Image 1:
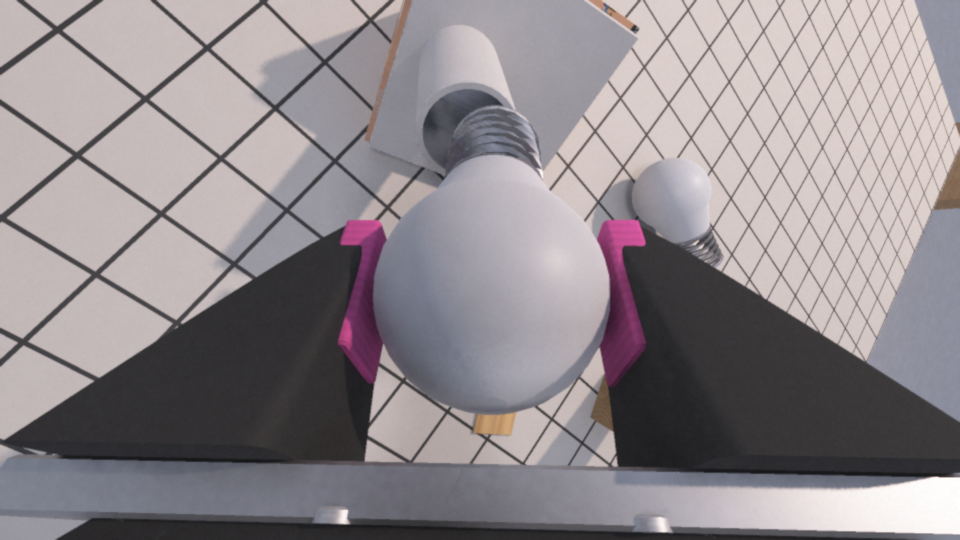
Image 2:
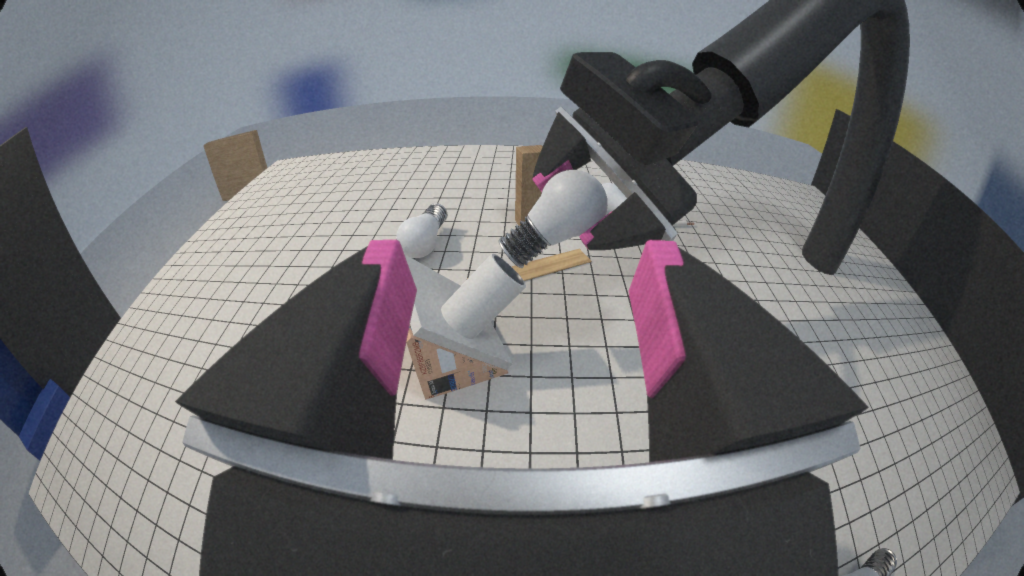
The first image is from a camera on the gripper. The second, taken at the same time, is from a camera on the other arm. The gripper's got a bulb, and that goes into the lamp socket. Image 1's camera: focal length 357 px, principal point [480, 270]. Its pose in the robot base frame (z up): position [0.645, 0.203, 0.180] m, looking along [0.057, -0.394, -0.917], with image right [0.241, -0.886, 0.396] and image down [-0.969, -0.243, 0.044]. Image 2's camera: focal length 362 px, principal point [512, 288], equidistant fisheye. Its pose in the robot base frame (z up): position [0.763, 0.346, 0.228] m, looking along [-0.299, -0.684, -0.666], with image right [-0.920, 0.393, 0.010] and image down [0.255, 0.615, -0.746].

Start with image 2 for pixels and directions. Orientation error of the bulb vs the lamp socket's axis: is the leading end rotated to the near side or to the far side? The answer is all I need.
Far side
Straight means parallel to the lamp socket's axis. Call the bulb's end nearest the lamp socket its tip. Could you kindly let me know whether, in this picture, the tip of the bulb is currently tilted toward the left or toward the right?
The tip is tilted toward the left.
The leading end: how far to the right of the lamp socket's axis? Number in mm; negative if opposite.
-7.0
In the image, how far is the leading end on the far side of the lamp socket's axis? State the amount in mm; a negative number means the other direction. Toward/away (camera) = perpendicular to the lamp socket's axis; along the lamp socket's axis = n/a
+2.3
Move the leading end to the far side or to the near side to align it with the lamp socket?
Near side
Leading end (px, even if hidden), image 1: [494, 147]
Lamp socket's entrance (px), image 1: [467, 135]
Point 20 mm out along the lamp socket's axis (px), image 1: [472, 172]
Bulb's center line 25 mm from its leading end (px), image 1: [493, 200]
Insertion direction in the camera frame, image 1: [-0.09, -0.75, 0.66]
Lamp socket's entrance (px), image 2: [509, 270]
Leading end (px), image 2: [510, 254]
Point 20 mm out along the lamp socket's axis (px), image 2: [530, 248]
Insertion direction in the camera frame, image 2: [-0.69, 0.69, 0.22]
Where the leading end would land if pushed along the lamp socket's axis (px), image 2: [502, 262]
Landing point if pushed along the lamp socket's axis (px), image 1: [491, 133]
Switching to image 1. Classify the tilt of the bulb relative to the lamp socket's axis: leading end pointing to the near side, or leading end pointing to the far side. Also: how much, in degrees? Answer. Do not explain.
1.3 deg to the far side
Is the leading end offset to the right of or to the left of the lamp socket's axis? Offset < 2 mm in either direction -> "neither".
Right
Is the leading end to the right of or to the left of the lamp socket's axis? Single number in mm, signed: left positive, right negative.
-7.3
